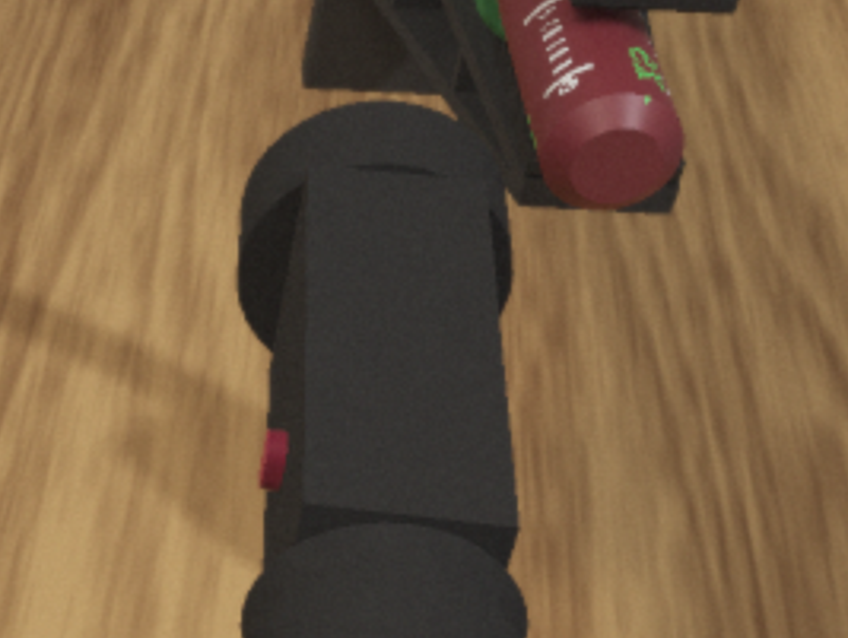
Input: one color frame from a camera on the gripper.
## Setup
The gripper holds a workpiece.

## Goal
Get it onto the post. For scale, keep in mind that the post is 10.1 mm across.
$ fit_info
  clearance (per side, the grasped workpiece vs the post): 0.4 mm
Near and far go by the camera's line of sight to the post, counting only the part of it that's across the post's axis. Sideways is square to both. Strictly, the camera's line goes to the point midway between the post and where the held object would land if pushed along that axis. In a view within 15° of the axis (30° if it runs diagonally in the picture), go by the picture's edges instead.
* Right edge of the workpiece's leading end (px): (503,180)
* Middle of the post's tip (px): (616,166)
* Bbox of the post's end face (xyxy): [570, 128, 662, 203]
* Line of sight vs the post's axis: 34 degrees
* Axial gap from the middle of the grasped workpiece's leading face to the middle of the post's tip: 3.1 mm

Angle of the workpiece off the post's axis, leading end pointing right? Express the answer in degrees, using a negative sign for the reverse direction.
+4
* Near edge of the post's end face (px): (609,130)
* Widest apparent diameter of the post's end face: 95 px
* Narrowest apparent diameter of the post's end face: 71 px
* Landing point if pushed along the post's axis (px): (367,189)
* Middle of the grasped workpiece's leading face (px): (371,211)

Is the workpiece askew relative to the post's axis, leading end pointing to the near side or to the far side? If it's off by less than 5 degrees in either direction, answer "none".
none

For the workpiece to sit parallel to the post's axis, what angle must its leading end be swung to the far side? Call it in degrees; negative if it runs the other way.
-2
